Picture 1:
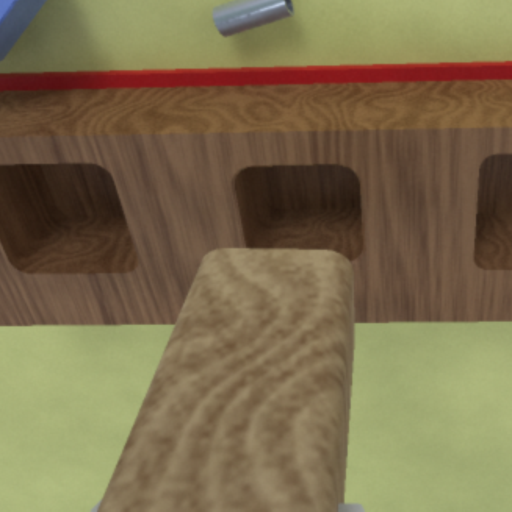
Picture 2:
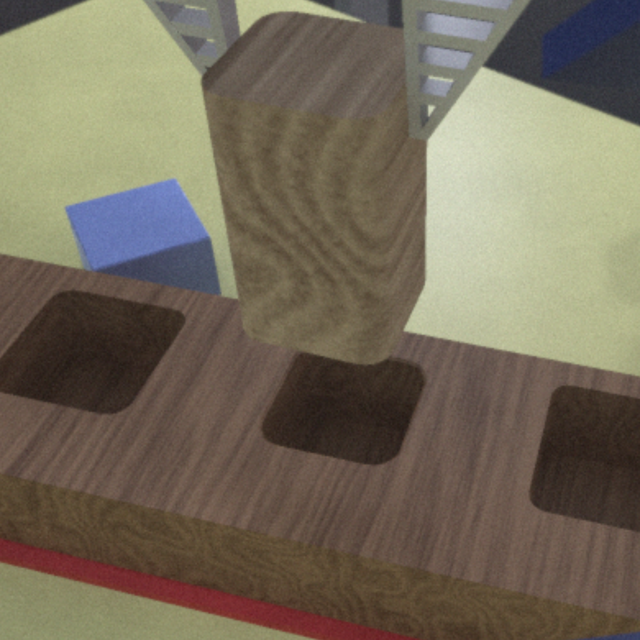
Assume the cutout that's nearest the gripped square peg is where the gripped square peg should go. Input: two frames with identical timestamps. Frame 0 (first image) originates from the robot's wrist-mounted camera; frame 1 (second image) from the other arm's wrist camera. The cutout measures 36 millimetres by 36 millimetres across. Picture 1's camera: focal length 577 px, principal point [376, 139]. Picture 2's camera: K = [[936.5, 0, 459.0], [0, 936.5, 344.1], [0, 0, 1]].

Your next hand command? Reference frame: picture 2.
Twist the gripped square peg 2.1° anticlockwise, as seen from its tail end. Then slide it straight in.
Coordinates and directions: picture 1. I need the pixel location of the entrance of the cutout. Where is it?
[300, 218]
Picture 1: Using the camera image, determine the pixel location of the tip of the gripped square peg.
[280, 305]
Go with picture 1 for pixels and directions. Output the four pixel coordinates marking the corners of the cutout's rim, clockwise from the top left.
[230, 168], [358, 165], [364, 264], [248, 265]
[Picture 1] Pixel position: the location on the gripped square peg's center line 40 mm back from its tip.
[244, 468]
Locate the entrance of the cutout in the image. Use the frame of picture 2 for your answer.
[345, 400]
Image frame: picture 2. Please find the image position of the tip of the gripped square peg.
[336, 301]
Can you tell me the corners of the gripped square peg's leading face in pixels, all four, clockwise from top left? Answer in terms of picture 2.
[295, 241], [432, 270], [384, 370], [233, 335]
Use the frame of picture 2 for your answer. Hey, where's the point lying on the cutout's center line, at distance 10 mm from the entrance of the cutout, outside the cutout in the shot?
[343, 373]
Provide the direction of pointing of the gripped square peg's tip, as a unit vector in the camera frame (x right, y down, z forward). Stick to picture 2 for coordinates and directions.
[-0.03, 0.72, 0.70]
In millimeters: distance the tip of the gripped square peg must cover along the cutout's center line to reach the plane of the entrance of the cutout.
34 mm
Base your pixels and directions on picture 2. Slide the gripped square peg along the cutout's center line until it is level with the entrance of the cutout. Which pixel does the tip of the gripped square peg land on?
[344, 400]
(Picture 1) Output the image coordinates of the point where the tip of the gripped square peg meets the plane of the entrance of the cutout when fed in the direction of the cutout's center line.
[300, 218]
